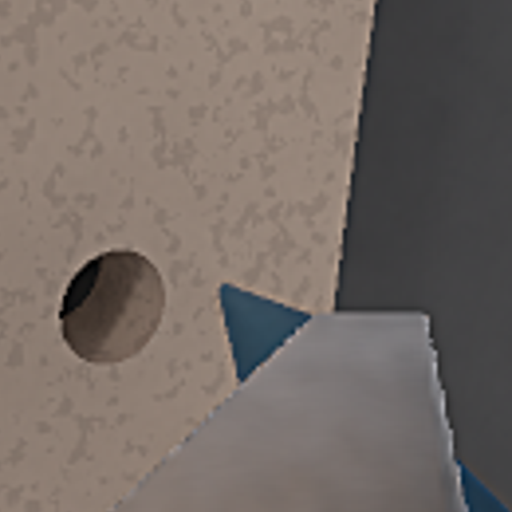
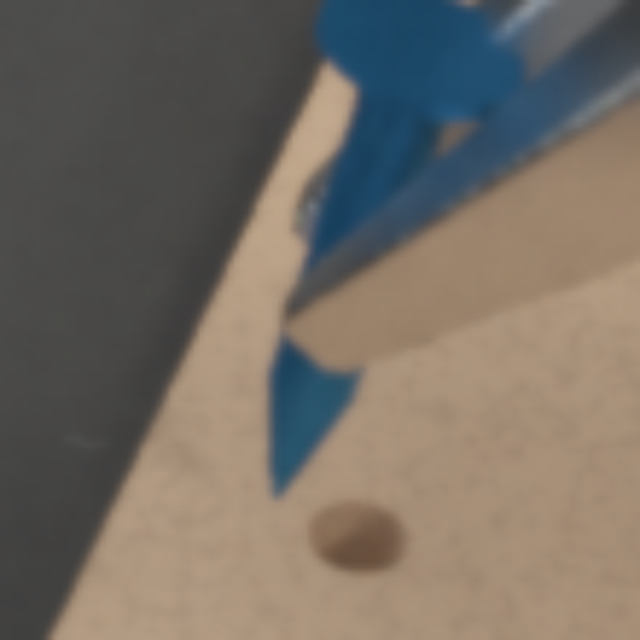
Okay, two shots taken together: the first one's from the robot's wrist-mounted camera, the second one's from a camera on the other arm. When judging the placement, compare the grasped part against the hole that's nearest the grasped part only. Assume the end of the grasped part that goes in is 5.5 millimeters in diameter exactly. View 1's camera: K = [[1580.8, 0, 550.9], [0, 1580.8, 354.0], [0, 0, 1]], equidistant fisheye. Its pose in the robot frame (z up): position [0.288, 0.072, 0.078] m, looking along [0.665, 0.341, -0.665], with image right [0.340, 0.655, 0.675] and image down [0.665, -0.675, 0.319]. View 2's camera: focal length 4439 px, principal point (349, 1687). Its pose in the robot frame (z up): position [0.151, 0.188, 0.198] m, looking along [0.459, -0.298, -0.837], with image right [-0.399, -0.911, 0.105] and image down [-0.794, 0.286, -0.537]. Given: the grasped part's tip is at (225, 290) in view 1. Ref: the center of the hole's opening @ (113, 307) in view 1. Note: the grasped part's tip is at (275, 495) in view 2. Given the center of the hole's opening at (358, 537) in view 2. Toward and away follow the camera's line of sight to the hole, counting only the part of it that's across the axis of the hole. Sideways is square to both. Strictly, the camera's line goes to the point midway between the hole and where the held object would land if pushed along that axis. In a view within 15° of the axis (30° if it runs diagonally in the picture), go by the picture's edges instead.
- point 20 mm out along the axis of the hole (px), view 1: (330, 445)
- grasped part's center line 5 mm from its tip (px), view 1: (262, 333)
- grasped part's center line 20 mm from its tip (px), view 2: (367, 214)
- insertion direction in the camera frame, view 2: [-0.11, 0.54, 0.84]
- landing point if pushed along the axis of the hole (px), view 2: (271, 529)
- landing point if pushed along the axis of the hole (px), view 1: (198, 275)
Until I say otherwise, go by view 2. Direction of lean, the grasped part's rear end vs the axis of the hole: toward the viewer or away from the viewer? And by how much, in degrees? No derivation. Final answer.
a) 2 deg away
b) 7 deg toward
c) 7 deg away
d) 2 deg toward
c
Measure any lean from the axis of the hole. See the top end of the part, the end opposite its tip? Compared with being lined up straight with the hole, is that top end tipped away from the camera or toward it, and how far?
Away from the camera, 7 degrees.
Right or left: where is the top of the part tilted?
right
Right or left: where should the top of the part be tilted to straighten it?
left
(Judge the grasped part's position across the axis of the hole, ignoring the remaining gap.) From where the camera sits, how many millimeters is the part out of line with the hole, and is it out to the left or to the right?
5 mm, to the left
